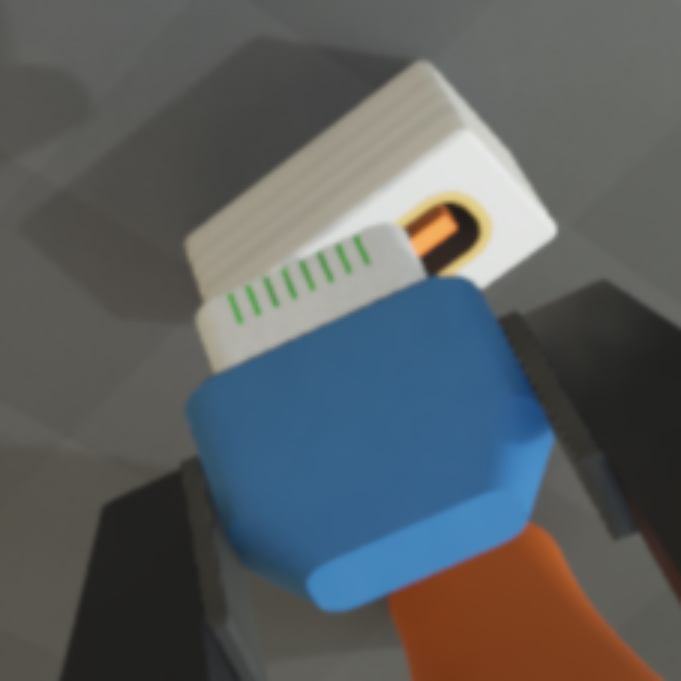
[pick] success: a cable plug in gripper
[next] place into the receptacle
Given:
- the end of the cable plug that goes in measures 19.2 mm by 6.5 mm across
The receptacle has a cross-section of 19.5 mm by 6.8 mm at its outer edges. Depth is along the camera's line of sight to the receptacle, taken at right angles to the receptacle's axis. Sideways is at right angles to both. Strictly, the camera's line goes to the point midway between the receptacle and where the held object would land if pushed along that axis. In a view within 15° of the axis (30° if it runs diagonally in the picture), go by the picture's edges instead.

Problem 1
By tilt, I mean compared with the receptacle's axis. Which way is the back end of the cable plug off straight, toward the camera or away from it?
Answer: Away from the camera, by 11°.
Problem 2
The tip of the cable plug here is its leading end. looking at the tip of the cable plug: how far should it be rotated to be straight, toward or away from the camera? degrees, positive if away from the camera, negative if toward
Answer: +11°
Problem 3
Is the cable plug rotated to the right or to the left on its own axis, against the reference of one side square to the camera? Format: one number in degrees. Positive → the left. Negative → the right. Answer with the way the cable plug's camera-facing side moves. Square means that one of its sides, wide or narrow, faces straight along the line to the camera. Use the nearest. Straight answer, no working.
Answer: 3
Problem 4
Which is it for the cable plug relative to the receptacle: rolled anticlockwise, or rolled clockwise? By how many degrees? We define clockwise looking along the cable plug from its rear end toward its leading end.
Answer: Clockwise, 14 degrees
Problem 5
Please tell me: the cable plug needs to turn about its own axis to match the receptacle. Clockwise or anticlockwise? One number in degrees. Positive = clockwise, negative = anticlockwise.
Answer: -14
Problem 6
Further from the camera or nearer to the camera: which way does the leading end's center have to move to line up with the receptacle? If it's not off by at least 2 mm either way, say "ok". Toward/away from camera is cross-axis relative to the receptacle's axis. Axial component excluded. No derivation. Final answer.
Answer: Further
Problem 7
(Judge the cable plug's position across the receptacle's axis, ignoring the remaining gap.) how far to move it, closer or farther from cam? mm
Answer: farther, 8.3 mm
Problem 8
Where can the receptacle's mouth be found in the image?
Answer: (384, 277)
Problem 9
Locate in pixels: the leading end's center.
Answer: (301, 282)
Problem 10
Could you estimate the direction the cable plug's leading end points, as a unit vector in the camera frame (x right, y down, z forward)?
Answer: [-0.21, -0.68, 0.70]
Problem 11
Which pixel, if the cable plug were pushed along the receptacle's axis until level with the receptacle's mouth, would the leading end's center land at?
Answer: (284, 240)
